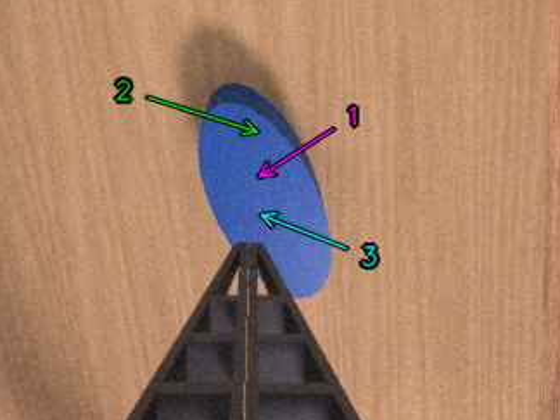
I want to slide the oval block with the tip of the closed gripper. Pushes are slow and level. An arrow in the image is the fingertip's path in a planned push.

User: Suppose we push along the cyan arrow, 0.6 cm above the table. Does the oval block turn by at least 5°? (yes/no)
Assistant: yes
